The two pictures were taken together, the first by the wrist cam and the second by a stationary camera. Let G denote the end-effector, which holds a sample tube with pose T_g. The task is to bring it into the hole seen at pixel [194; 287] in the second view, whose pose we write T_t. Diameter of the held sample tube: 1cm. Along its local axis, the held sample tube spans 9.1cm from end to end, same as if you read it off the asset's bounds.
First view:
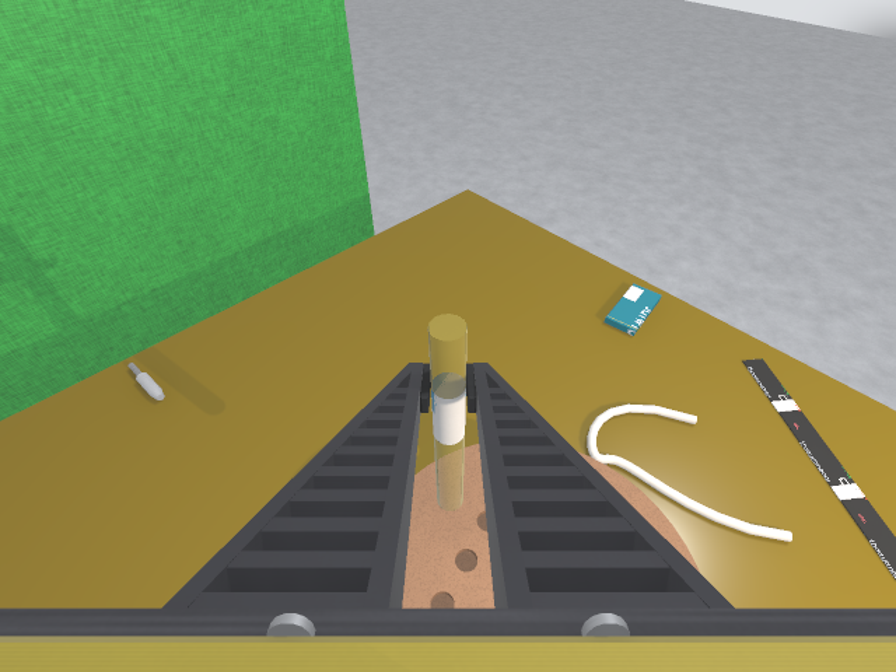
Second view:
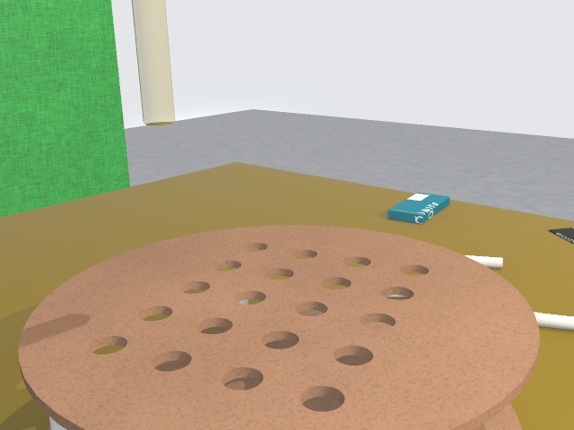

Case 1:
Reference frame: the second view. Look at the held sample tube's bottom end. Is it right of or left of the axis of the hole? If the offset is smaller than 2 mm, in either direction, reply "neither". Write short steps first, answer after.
Tip at (159, 123), hole at (194, 287)
Gap along the axis ≈ 56.0 mm
Pushed straight in, it lands at (173, 285)
Its miss has a component of 21.2 px left
Scale that way ≈ 2.96 px/mm
Offset = 21.2 / 2.96 = 7.2 mm
Answer: Left
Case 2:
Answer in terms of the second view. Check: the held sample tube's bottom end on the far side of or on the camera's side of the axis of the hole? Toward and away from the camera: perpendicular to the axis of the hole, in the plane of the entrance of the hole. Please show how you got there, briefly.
The second view: tip at (159, 123), hole at (194, 287)
The first view: tip at (450, 500), hole at (466, 560)
Let g be the gap along the axis, d the offset away from the second view's camera, and s the offset to the right in the second view
s ≈ -7.2 mm
In the second view it looks 52.6 mm out along the axis: 0.92 g + 0.39 d + 0.01 s = 52.6
In the first view it looks 20.5 mm out along the axis: 0.34 g + 0.92 d + 0.19 s = 20.5
Solving: g = 55.9 mm, d = 3.1 mm
Answer: Far side
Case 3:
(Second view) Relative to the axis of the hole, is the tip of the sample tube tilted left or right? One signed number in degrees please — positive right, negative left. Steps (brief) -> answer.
Tip at (159, 123)
30 mm back along its center line: (150, 25)
If it were straight, that would be at (151, 24)
The difference has a component of 0.5 px left
At about 3.36 px/mm, that's 0.5 / 3.36 = 0.1 mm
Its rear end leans asin(0.1 / 30) = 0° that way
Answer: 0
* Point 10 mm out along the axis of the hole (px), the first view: (466, 551)
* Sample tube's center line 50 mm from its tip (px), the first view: (449, 423)
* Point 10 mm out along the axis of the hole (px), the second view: (192, 259)
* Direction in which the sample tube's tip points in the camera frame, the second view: [0.03, 0.96, 0.27]
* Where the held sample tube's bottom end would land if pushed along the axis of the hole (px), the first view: (450, 555)
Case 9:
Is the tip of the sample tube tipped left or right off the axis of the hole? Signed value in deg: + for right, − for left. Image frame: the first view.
0
